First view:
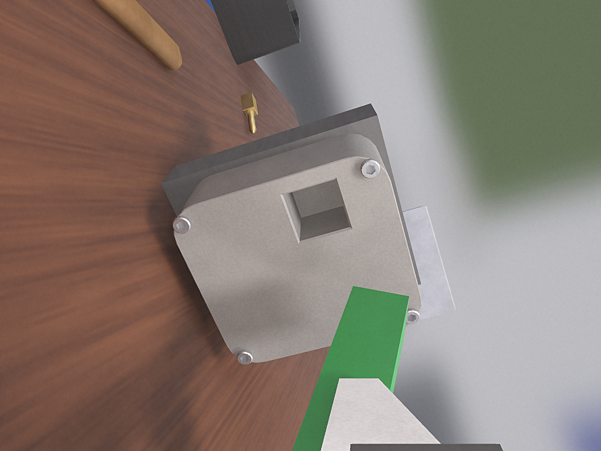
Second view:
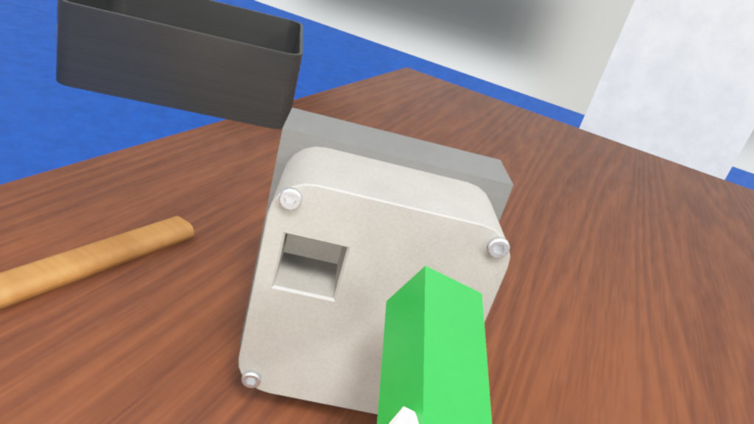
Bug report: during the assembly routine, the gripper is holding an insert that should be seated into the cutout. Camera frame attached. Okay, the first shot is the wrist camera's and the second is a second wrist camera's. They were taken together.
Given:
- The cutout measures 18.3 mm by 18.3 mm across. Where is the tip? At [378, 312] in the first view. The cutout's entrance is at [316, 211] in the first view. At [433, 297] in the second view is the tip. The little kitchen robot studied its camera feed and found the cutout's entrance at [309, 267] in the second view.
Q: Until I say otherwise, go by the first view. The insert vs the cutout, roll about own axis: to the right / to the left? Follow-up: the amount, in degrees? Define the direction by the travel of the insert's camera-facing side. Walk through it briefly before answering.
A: Across its tip, its midline runs from [351, 307] to [406, 317]
Matched to the cutout, that would run from [352, 313] to [405, 311]
So it's rolled about 18° to the right
Answer: 18° right
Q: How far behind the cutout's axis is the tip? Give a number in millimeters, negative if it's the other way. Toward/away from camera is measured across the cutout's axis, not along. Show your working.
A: The first view: tip at [378, 312], cutout at [316, 211]
The second view: tip at [433, 297], cutout at [309, 267]
Let g be the gap along the axis, d the offset away from the first view's camera, and s the offset to the right in the first view
s ≈ 16.3 mm
In the first view it looks 33.4 mm out along the axis: 0.4 g + 0.91 d - 0.12 s = 33.4
In the second view it looks 1.6 mm out along the axis: 0.53 g + 0.17 d - 0.83 s = 1.6
Solving: g = 18.7 mm, d = 30.6 mm
Answer: +30.6
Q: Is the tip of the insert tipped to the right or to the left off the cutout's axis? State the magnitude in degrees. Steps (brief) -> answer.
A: Tip at [378, 312]
20 mm back along its center line: [366, 355]
If it were straight, that would be at [387, 353]
The difference has a component of 20.5 px to the left
At about 3.43 px/mm, that's 20.5 / 3.43 = 6.0 mm
Its tail end leans asin(6.0 / 20) = 17° that way, so its tip points to the right
Answer: 17° right
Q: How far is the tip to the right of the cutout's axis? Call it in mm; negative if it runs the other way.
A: +16.3
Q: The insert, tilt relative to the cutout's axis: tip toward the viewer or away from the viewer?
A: toward
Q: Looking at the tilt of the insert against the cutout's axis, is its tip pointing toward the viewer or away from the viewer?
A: toward
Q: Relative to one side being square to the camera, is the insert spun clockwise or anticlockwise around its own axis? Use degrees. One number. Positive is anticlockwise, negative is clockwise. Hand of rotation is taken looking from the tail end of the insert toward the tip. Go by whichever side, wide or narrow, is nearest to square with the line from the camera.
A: +8
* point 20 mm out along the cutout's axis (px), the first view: [317, 238]
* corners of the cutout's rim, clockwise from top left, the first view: [282, 195], [335, 180], [350, 227], [299, 241]
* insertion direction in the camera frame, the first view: [0.03, -0.42, 0.90]
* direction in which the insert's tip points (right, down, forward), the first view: [0.31, -0.49, 0.81]
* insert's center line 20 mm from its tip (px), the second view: [433, 363]
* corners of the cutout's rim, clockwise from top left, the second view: [285, 234], [347, 248], [333, 299], [273, 286]
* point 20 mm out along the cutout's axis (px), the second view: [301, 307]
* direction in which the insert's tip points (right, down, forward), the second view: [0.08, -0.69, 0.72]
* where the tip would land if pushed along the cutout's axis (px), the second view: [427, 261]
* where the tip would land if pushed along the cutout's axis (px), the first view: [372, 282]
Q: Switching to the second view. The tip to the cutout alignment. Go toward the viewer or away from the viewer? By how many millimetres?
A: 3.2 mm away
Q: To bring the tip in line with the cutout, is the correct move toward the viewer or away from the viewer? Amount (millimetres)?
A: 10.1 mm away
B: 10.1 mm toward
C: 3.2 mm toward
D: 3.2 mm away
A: D
